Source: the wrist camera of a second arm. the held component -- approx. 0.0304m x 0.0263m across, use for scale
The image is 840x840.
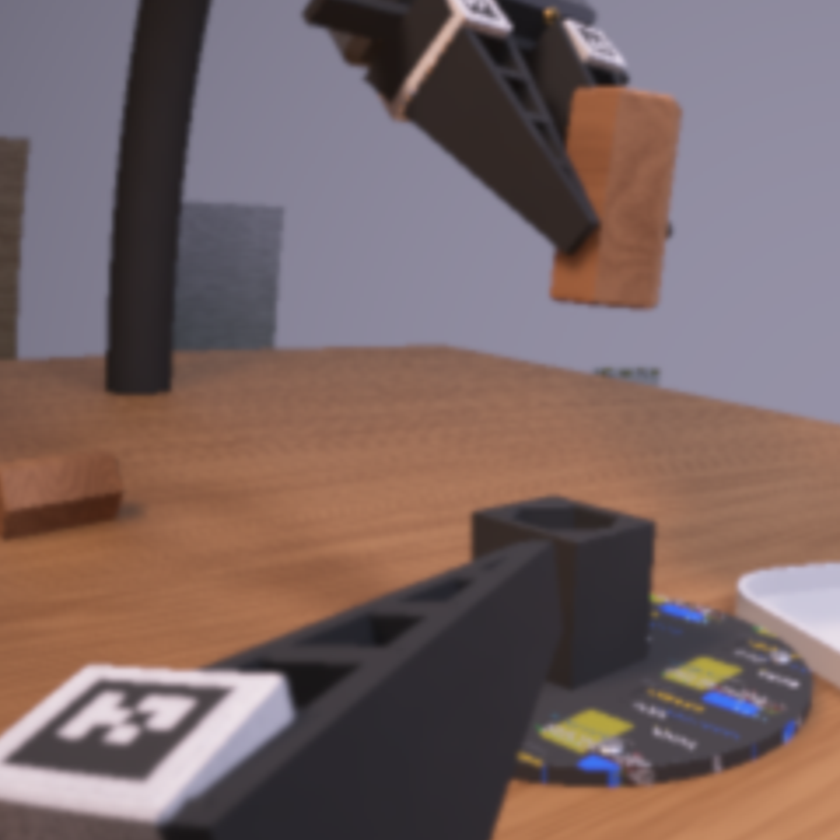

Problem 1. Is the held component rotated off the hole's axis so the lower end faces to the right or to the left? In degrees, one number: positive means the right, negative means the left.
0
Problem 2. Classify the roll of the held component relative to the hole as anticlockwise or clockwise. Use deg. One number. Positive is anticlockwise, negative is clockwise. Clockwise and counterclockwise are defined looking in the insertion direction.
-1
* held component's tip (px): (604, 304)
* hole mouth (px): (564, 515)
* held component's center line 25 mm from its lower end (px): (615, 208)
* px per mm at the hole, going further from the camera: 0.9
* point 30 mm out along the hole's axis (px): (571, 404)
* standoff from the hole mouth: 56.9 mm
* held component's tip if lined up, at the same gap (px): (579, 302)
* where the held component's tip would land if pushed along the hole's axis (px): (588, 518)
